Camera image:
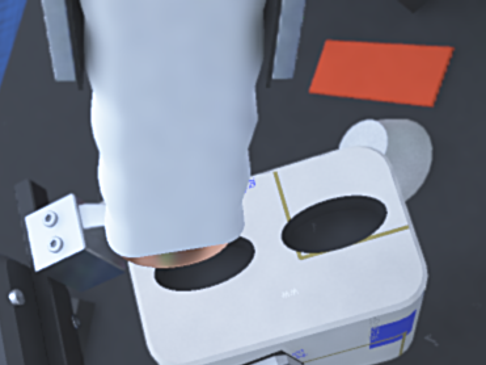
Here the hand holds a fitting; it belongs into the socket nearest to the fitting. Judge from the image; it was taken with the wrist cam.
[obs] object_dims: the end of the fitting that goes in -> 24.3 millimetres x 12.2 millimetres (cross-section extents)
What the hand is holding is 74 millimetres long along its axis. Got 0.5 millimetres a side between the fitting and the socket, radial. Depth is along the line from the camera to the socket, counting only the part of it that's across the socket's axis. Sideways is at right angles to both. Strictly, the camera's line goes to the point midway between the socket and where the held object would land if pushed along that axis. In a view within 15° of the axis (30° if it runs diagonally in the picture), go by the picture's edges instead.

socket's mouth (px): (204, 262)
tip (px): (174, 243)
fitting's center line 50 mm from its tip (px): (173, 57)
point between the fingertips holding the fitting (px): (173, 49)
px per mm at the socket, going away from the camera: 3.8
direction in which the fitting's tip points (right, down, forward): [0.02, 0.42, 0.91]
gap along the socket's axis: 26.5 mm
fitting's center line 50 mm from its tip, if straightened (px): (112, 111)
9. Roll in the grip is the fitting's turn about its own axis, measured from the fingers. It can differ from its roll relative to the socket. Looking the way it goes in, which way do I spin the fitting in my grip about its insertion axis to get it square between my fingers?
Clockwise
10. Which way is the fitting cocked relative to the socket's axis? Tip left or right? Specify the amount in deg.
left, 14.0°
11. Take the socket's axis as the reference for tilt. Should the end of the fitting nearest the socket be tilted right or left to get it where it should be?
right
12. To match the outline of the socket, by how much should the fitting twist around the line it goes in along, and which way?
Anticlockwise, 1.7°.
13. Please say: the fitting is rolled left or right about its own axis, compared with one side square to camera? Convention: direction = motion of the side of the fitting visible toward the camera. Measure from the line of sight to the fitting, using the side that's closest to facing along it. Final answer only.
right
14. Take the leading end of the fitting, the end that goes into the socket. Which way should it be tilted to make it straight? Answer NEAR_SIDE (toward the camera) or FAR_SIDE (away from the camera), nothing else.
FAR_SIDE
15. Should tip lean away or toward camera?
away
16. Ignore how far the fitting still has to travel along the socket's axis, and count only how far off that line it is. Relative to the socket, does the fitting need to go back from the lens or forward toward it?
Back from the lens, 5.1 mm.
